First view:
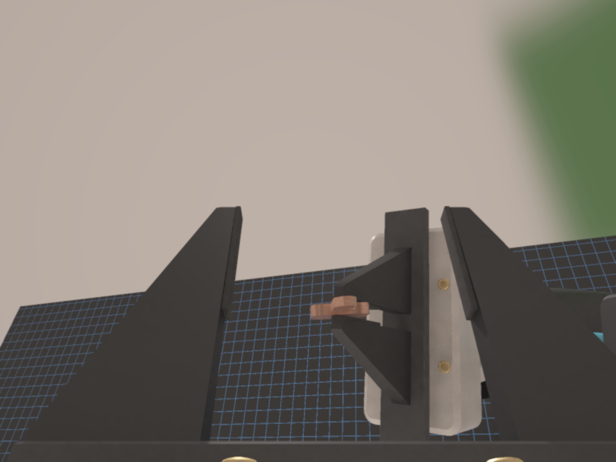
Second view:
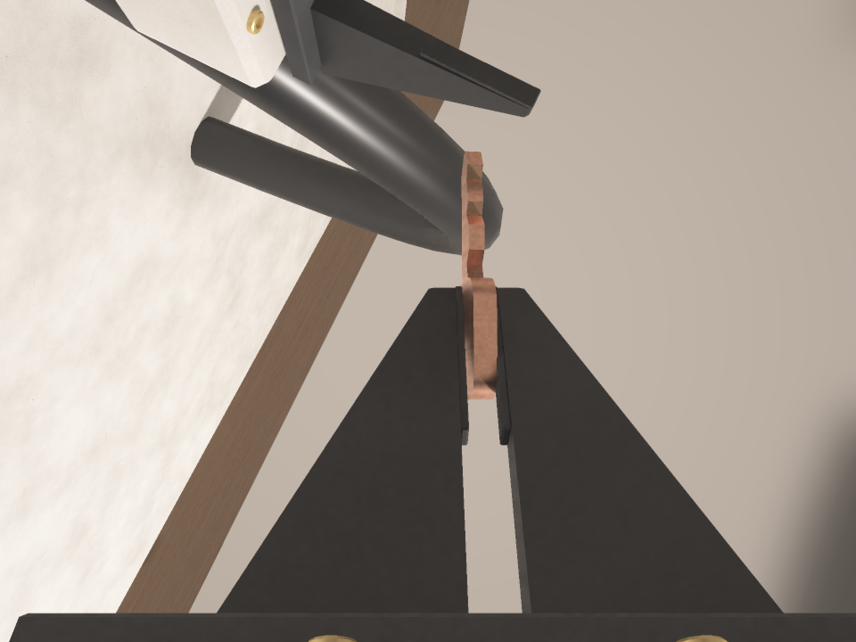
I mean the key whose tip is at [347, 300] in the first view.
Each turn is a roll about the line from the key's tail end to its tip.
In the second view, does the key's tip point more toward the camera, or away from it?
away
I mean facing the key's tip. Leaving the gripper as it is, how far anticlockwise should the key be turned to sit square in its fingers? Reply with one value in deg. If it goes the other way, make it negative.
-6.4
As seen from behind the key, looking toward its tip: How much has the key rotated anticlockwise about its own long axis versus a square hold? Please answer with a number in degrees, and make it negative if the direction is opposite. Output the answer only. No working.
-6.4
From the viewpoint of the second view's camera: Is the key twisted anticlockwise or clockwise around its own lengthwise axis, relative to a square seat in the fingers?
clockwise
